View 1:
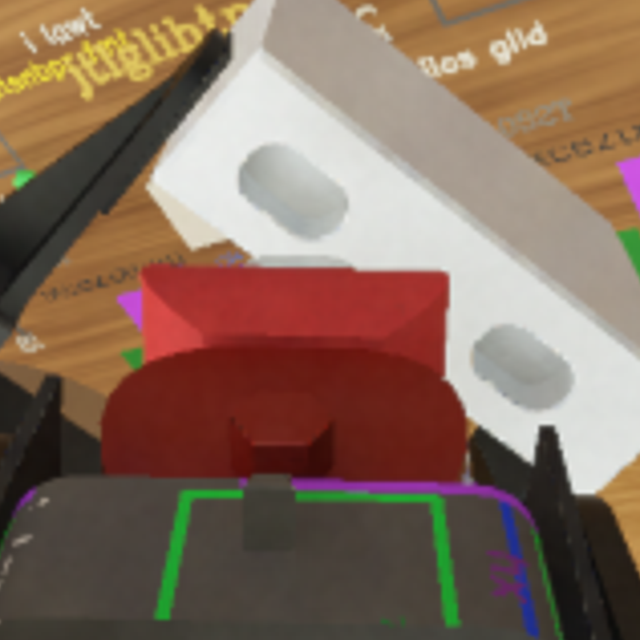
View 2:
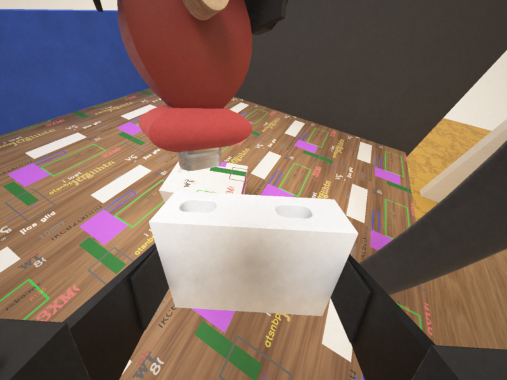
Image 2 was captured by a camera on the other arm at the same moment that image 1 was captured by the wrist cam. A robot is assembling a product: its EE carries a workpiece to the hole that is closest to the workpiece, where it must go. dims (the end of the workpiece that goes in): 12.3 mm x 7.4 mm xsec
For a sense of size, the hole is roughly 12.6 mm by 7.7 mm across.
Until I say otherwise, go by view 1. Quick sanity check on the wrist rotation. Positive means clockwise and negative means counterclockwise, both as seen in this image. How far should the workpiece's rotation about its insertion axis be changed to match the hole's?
38°

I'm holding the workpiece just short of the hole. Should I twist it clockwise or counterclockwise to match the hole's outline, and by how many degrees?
Clockwise, 38 degrees.

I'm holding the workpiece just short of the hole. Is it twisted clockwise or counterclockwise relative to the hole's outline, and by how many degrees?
Counterclockwise, 38 degrees.

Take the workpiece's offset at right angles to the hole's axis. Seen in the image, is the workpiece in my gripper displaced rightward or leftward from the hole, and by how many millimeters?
Rightward, 1.7 mm

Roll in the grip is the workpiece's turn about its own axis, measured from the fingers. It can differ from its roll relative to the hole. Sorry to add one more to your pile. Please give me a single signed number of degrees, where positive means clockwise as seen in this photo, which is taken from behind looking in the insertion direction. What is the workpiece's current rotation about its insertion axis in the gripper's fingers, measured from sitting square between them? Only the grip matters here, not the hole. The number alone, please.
-4

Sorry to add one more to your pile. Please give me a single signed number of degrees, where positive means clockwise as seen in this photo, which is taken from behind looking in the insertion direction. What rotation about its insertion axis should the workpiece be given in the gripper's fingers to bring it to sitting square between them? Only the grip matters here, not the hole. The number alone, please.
4

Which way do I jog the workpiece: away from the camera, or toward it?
toward

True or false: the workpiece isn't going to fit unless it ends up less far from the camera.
True
